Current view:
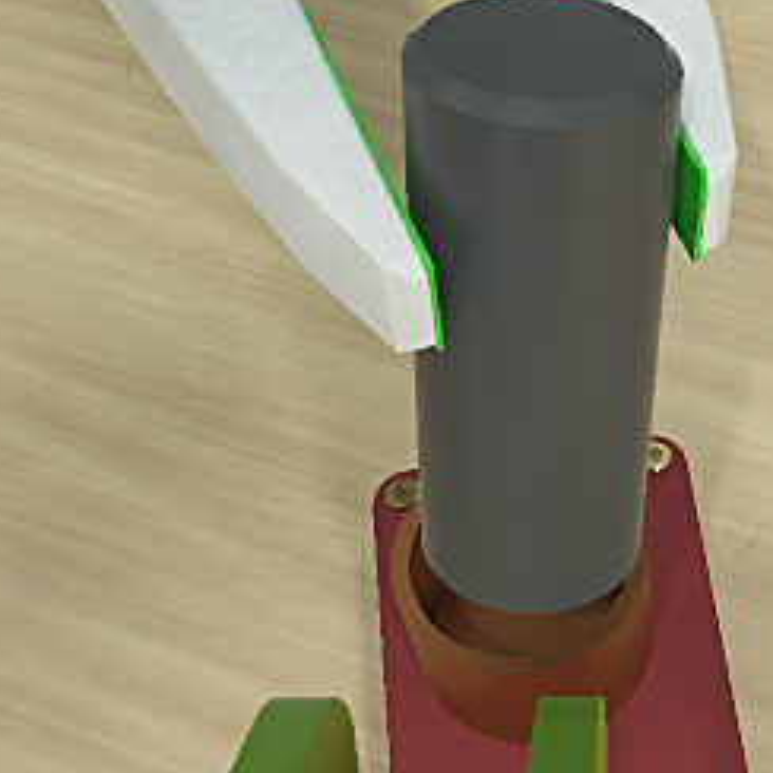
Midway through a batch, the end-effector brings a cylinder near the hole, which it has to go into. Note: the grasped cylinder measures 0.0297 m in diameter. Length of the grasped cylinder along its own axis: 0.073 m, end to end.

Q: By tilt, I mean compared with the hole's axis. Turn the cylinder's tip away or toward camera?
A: away
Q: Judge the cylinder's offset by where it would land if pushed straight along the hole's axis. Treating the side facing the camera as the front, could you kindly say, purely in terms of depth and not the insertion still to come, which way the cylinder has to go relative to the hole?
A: Toward the back
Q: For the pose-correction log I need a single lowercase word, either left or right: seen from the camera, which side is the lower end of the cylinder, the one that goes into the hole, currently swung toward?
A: left
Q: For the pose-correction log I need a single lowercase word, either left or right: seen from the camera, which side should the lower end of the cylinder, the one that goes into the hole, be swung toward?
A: right
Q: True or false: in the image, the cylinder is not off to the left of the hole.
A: True
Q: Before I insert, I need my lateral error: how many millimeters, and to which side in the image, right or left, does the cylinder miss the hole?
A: 2.0 mm, right
